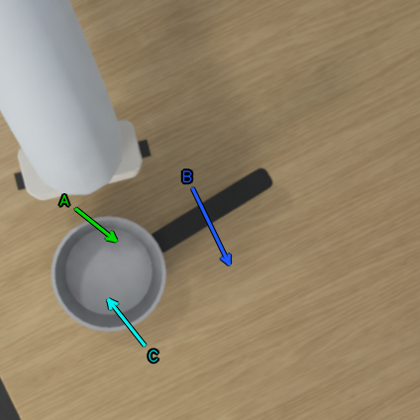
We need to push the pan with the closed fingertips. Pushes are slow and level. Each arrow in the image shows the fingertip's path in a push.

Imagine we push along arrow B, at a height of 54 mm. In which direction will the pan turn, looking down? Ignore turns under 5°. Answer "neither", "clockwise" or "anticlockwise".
clockwise

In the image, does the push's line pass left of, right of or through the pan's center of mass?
Right of it

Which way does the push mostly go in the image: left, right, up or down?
down
